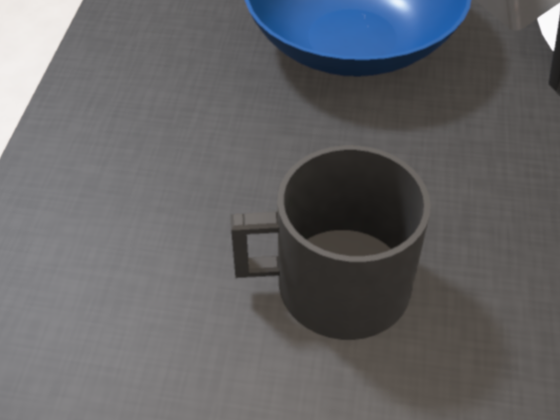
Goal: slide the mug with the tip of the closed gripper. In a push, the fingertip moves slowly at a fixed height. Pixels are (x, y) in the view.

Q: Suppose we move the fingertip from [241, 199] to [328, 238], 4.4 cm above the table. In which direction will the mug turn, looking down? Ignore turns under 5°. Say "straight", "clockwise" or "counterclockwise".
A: straight
